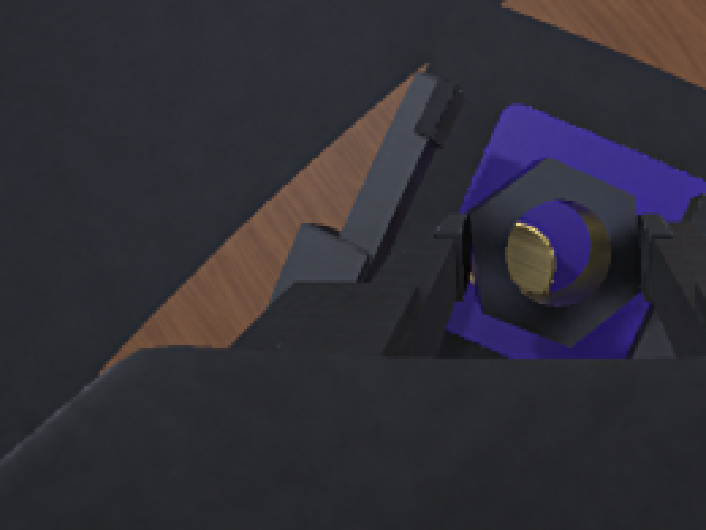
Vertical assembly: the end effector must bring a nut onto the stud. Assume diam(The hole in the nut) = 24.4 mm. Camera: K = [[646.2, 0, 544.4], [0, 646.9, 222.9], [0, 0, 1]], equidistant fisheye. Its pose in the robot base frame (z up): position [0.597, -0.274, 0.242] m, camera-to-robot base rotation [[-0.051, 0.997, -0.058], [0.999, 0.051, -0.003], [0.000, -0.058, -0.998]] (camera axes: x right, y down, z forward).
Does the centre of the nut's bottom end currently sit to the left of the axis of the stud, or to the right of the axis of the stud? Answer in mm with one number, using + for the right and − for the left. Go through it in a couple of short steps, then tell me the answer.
Leading end at (544, 246), stud at (511, 265)
Gap along the axis ≈ 4.8 mm
Pushed straight on, it lands at (544, 246)
Its miss has a component of 33.0 px to the right
Scale that way ≈ 3.76 px/mm
Offset = 33.0 / 3.76 = 8.8 mm
Answer: 8.8
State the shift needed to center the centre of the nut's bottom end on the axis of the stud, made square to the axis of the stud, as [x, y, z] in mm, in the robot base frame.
[5.4, -8.5, 0.0]
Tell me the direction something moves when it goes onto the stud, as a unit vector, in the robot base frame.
[0.00, 0.00, -1.00]
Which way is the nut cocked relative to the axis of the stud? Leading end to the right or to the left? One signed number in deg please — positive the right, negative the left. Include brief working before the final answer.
Leading end at (544, 246)
20 mm back along its center line: (559, 253)
If it were straight, that would be at (544, 244)
The difference has a component of 15.1 px to the right
At about 4.39 px/mm, that's 15.1 / 4.39 = 3.4 mm
Its tail end leans asin(3.4 / 20) = 10° that way, so its leading end points to the left
Answer: -10
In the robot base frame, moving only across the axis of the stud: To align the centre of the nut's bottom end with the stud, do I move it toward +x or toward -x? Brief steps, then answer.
Move to the right ≈ -8.8 mm, along [-0.05, 1.00, 0.00]
Move toward the bottom of the picture ≈ 5.0 mm, along [1.00, 0.05, 0.00]
x: -8.8 × -0.05 + 5.0 × 1.0 = 5.4 mm
Answer: +x
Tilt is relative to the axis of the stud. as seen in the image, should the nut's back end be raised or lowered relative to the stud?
it should be raised.
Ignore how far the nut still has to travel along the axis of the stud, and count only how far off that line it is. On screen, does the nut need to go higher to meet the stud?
No
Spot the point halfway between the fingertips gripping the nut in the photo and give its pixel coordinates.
(553, 246)
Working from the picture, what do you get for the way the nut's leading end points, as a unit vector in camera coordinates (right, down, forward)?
[-0.17, -0.05, 0.98]
